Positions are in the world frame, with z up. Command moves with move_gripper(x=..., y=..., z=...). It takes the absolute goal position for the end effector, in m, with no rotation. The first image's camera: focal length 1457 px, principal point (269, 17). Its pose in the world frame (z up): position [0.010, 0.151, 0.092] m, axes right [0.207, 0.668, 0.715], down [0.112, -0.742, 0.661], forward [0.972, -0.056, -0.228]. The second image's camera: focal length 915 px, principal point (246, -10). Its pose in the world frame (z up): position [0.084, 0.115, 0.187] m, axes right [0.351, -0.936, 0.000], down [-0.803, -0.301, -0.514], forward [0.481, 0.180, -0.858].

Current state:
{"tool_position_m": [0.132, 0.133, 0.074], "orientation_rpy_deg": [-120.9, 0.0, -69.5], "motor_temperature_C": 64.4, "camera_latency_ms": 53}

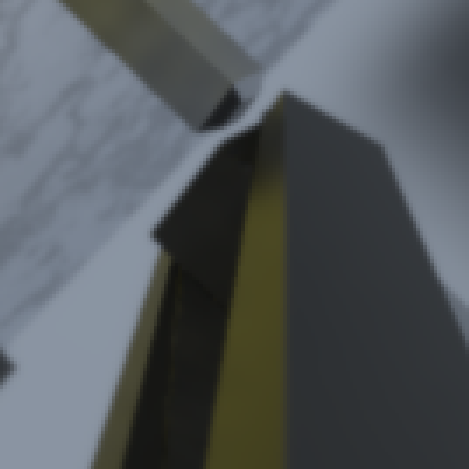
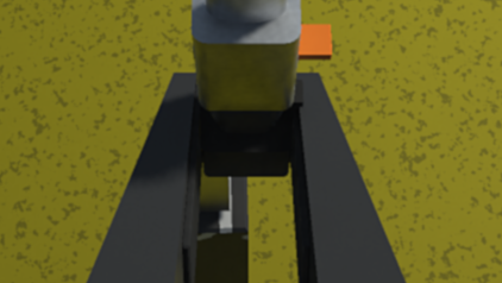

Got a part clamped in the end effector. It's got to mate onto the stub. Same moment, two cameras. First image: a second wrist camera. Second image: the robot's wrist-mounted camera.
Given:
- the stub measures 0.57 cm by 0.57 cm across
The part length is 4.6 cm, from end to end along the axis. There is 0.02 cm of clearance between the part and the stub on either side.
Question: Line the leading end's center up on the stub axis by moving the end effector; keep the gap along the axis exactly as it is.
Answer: move_gripper(x=0.130, y=0.138, z=0.074)
